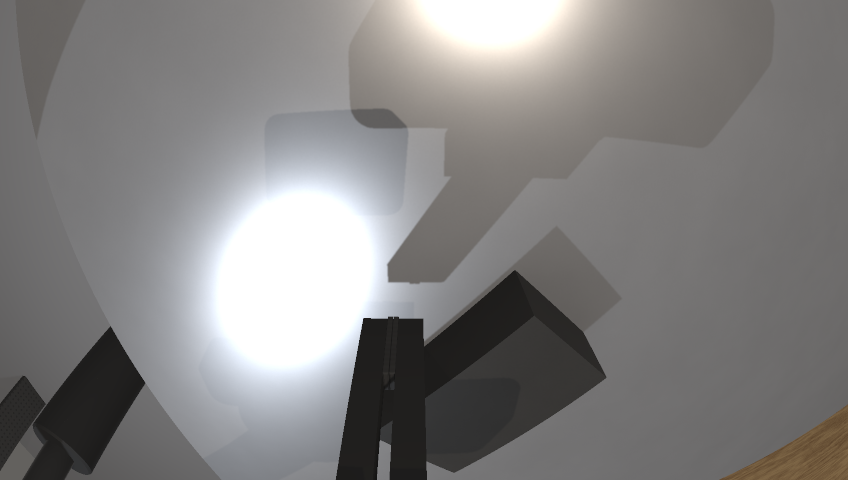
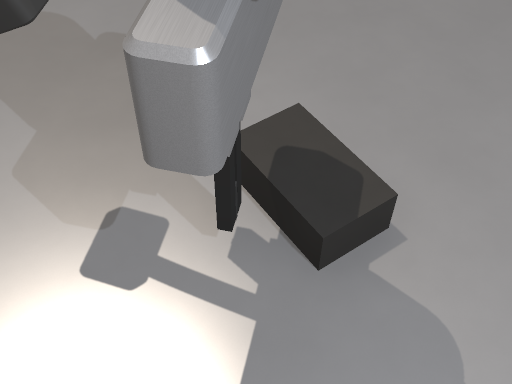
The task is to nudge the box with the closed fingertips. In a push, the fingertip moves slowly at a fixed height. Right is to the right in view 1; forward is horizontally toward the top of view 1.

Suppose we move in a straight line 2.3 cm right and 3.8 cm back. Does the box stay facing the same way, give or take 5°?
No.
